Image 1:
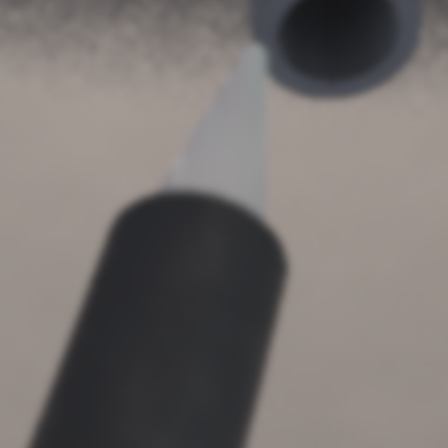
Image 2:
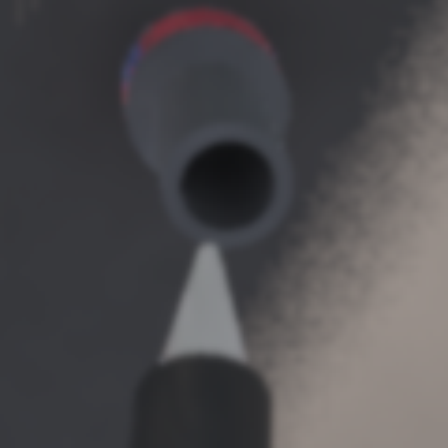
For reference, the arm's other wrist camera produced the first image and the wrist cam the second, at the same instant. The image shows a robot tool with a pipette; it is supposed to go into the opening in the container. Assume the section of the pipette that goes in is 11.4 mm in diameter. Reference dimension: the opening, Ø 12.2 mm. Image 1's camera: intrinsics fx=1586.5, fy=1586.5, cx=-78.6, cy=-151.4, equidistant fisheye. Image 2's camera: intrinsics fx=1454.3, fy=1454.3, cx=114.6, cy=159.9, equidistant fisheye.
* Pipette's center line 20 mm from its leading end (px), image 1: (215, 193)
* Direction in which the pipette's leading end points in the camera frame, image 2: [0.07, -0.55, 0.83]
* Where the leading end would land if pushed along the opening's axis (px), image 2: (207, 246)
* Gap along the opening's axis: 1.6 mm
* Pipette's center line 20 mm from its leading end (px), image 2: (204, 355)
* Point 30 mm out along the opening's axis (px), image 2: (253, 282)
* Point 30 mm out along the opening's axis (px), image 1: (391, 250)
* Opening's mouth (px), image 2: (228, 186)
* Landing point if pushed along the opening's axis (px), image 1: (253, 43)

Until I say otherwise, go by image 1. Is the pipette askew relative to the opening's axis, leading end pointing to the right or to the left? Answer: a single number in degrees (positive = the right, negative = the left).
+15

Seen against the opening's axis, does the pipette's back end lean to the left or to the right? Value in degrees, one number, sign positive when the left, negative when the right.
+15
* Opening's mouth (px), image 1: (339, 32)
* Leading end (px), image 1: (254, 53)
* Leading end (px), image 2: (208, 251)

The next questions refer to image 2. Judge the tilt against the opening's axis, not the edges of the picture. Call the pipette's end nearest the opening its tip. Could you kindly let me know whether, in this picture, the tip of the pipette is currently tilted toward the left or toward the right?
The tip is tilted toward the right.

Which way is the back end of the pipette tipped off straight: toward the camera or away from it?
The back end is tipped away from the camera.

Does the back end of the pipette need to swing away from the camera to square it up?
No

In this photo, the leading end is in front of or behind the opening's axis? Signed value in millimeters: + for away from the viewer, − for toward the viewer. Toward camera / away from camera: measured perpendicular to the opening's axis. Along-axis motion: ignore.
+7.3
